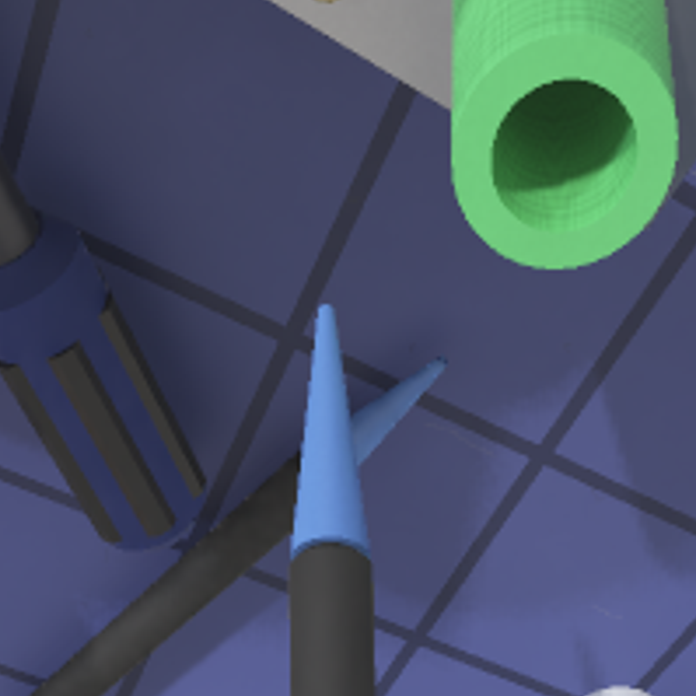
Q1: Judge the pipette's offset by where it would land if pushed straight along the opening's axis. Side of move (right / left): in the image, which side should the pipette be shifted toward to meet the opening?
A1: Right
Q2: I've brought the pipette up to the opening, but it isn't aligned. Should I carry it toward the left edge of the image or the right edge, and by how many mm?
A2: The right edge, 21.3 mm
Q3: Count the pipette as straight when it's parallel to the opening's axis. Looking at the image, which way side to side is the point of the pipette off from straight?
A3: Left
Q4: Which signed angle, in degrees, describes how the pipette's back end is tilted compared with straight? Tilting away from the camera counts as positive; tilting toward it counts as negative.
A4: +18.9°
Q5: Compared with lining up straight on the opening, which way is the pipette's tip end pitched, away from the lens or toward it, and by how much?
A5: Toward the lens, 18.9°
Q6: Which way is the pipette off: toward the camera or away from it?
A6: Away from the camera, 9.5 mm.
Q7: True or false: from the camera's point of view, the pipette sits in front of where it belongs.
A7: False
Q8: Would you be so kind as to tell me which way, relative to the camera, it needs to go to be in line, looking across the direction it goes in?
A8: Toward the camera
